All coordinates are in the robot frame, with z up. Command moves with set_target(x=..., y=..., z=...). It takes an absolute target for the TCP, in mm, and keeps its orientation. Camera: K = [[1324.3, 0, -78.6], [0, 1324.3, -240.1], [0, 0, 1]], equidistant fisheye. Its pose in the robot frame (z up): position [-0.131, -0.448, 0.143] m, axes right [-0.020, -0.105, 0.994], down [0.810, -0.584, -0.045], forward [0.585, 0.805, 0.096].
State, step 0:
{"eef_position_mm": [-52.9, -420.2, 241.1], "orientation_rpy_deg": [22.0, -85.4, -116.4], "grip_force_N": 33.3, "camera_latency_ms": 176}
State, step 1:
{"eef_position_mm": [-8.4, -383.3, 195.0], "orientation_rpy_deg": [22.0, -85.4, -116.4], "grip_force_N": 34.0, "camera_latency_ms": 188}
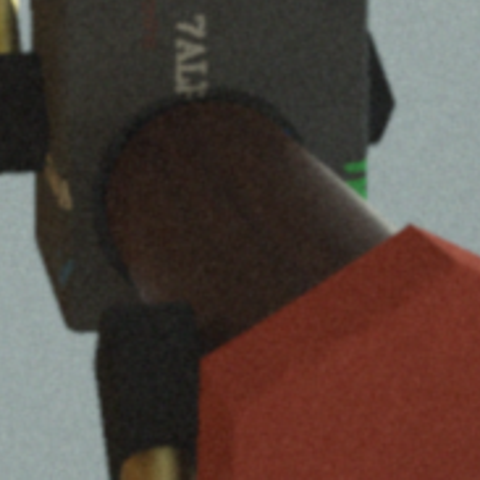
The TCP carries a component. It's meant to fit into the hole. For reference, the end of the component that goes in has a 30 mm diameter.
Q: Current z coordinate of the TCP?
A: 195.0
